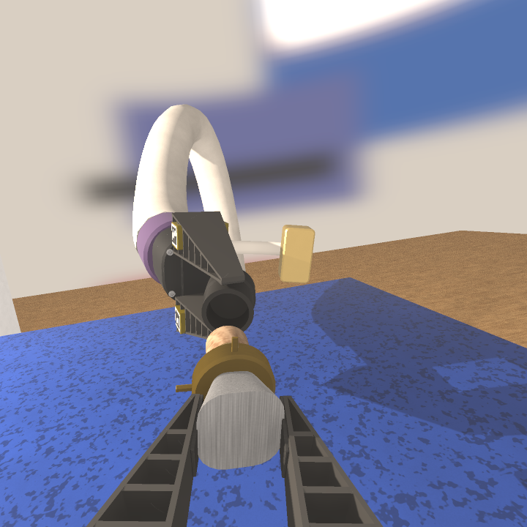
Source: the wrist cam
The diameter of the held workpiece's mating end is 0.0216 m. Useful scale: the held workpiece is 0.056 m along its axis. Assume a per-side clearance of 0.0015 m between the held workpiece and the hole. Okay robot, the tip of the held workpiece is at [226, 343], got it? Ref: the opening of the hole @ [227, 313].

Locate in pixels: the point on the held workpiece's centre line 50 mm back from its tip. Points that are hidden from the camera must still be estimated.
[238, 417]

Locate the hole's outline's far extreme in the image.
[225, 332]

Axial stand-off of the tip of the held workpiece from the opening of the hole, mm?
21 mm

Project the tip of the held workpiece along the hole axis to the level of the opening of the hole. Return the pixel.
[229, 324]

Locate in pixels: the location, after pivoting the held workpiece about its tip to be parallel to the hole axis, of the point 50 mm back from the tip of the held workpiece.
[217, 419]

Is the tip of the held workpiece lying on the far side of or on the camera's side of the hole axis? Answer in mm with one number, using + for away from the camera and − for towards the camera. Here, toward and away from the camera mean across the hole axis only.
7

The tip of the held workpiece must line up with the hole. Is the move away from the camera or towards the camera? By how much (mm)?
Towards, 7 mm

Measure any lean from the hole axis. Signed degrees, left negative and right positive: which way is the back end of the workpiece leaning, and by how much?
+9°

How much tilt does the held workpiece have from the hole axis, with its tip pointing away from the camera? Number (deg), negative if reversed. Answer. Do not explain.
2
